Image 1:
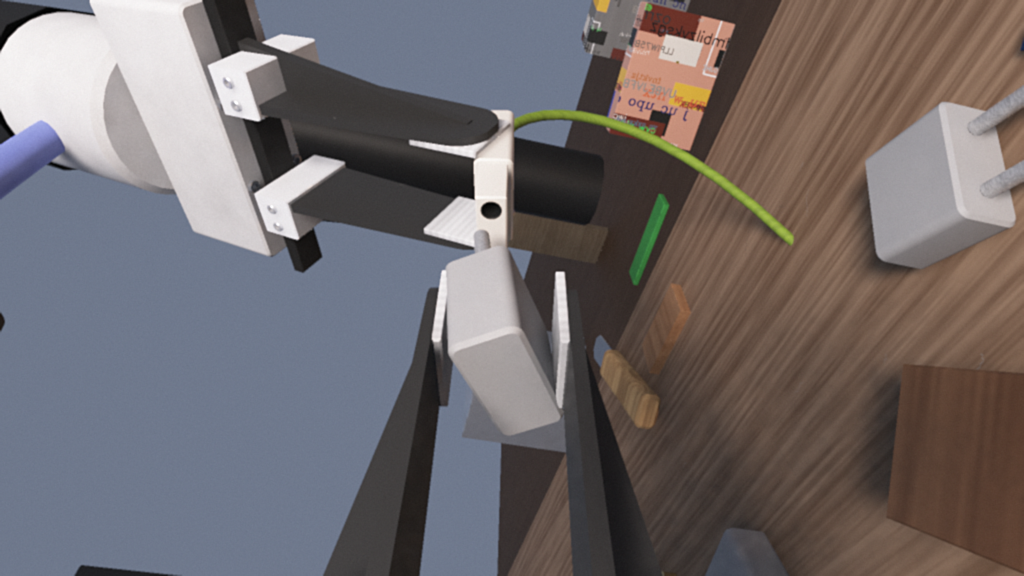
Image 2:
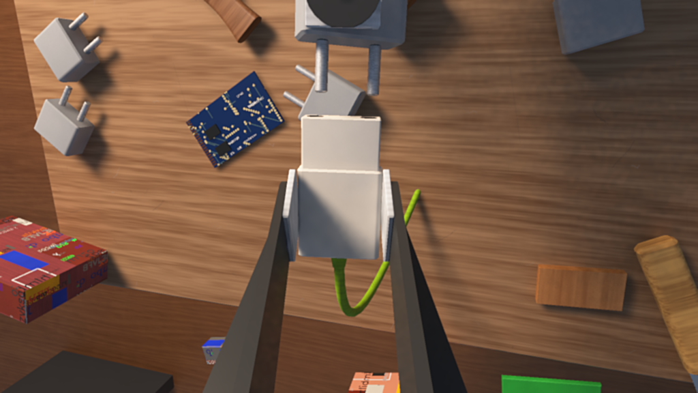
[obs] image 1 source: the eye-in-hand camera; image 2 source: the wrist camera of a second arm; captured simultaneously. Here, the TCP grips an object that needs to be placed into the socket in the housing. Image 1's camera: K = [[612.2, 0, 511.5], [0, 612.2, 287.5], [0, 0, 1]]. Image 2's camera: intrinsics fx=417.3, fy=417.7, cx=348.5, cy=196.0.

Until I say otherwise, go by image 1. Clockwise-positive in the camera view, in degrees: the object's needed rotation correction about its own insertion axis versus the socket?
19.8°
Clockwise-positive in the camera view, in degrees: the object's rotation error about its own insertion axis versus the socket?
-19.8°
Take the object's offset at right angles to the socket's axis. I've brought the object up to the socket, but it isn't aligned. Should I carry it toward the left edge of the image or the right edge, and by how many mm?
The left edge, 0.9 mm
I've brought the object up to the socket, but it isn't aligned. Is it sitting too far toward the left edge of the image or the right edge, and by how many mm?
The right edge, 0.9 mm
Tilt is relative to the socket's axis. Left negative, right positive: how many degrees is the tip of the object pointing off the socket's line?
-6.8°
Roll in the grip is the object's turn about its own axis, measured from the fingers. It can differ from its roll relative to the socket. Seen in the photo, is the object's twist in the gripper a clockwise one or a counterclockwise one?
It's a counterclockwise twist.
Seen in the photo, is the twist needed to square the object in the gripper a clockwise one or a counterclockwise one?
It's a clockwise twist.
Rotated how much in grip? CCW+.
+19.8°
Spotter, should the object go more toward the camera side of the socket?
Yes
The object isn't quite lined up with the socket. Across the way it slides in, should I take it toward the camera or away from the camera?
toward
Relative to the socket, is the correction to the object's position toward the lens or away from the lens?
Toward the lens
